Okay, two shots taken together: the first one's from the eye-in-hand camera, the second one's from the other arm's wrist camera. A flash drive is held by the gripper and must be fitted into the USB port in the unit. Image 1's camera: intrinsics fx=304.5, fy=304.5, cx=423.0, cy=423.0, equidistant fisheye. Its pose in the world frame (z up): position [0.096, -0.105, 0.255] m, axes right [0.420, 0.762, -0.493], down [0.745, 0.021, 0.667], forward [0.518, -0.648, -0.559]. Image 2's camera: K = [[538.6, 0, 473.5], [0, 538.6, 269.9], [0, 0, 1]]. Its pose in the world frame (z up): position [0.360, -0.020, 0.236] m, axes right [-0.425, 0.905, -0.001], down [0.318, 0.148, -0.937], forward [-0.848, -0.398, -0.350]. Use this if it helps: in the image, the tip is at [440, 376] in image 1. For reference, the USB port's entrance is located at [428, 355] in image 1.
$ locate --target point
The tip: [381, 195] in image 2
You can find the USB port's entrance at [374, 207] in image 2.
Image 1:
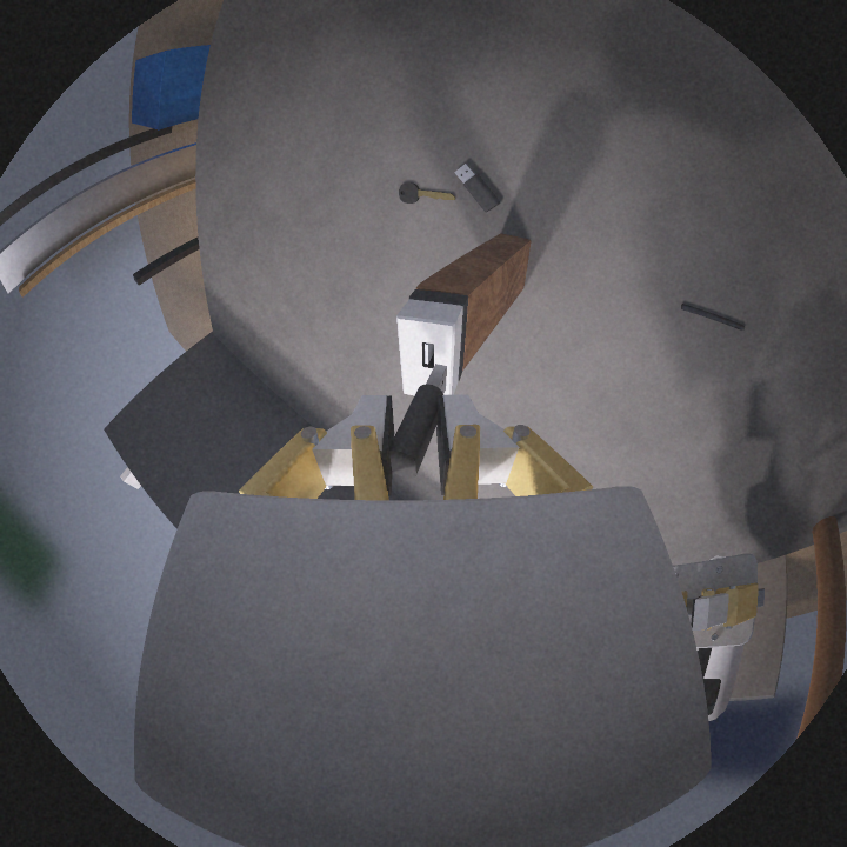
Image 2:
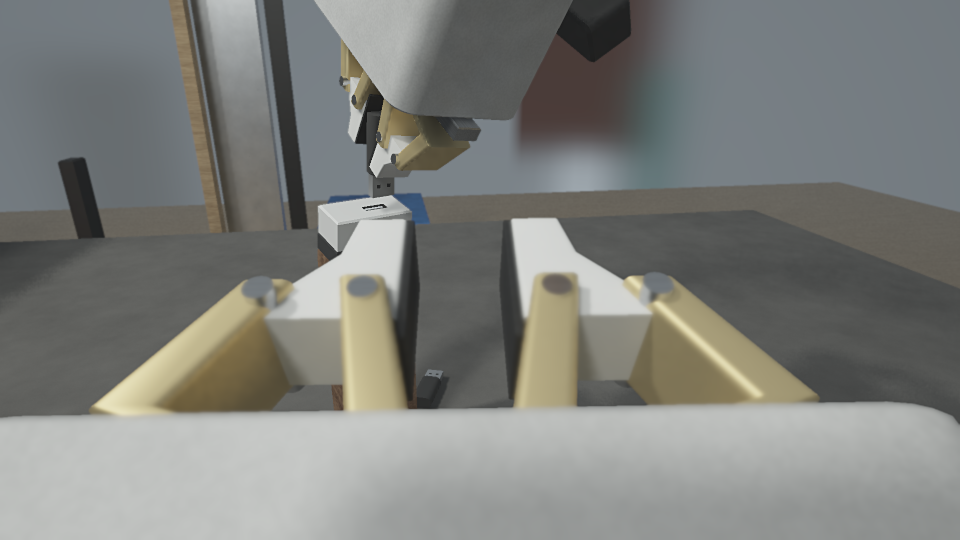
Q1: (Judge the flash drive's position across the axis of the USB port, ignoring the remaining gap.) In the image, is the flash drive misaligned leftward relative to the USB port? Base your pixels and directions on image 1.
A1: No

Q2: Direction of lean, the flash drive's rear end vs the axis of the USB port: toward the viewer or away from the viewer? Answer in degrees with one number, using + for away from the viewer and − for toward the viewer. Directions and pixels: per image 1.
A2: +1.7

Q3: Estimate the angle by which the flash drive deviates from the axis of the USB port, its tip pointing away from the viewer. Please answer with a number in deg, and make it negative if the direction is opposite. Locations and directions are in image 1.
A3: -1.7
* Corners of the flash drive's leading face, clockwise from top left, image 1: [435, 362], [447, 365], [446, 389], [434, 386]
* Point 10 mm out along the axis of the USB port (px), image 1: [420, 371]
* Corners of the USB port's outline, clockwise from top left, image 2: [361, 207], [383, 203], [387, 207], [365, 211]
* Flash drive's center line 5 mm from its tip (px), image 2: [381, 185]
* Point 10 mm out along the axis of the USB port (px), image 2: [375, 189]
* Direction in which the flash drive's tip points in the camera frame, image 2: [-0.10, 0.86, 0.50]
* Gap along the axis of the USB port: 1.0 cm
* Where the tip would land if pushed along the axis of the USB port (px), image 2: [380, 213]
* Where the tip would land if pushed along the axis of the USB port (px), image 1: [447, 360]

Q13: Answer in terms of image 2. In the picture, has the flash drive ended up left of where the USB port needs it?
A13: No

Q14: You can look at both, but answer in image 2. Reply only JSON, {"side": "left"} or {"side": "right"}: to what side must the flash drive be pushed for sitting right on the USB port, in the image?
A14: {"side": "left"}
